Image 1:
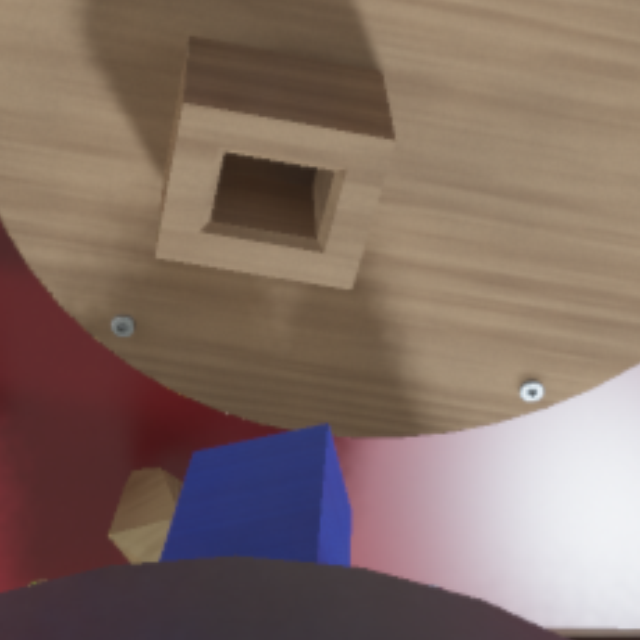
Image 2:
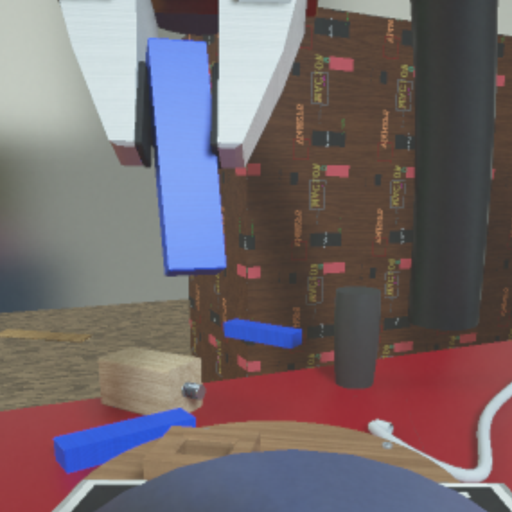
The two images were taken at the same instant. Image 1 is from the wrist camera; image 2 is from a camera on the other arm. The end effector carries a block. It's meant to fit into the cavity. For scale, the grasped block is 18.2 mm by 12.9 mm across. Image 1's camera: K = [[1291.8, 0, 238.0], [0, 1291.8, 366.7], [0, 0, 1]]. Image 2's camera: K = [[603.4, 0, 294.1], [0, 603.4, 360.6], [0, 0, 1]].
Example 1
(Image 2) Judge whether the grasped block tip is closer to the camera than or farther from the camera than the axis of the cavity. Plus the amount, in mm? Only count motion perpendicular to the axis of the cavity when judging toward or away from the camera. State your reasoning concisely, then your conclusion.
Image 2: tip at [195, 272], cavity at [204, 445]
Image 1: tip at [273, 480], cavity at [271, 201]
Let g be the gap along the axis, d the offset away from image 2's camera, and s the offset to the right in image 2
s ≈ -1.3 mm
In image 2 it looks 56.2 mm out along the axis: 0.9 g + 0.43 d = 56.2
In image 1 it looks 36.6 mm out along the axis: 0.5 g - 0.86 d - 0.07 s = 36.6
Solving: g = 64.7 mm, d = -4.8 mm
Answer: Closer, 4.8 mm

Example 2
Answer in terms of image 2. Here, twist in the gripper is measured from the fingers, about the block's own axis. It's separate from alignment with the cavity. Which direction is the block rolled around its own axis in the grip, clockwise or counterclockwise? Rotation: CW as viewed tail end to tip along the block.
Counterclockwise

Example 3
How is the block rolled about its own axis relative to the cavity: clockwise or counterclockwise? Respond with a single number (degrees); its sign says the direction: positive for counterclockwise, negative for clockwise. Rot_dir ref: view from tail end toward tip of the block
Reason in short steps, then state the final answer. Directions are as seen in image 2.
Across its tip, its midline runs from [168, 273] to [220, 271]
Matched to the cavity, that would run from [170, 275] to [220, 269]
So it's rolled about 27° counterclockwise
Answer: 27

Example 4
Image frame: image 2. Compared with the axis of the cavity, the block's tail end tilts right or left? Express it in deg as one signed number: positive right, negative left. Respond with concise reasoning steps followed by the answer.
Tip at [195, 272]
50 mm back along its center line: [181, 120]
If it were straight, that would be at [189, 108]
The difference has a component of 9.2 px left
At about 3.22 px/mm, that's 9.2 / 3.22 = 2.9 mm
Its tail end leans asin(2.9 / 50) = 3° that way, so its tip points right
Answer: -3

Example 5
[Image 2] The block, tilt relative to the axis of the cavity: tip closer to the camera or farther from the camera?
Closer

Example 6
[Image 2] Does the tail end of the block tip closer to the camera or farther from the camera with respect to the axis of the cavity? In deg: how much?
Farther, 18°
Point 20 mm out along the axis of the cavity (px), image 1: [273, 265]
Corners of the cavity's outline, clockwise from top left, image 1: [224, 155], [335, 175], [317, 243], [209, 225]
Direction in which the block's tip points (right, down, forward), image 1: [0.10, -0.35, 0.93]
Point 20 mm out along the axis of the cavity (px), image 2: [202, 394]
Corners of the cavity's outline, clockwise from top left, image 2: [185, 435], [234, 439], [224, 455], [173, 451]
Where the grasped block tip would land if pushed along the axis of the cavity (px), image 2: [200, 451]
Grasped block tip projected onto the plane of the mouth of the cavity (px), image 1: [266, 225]
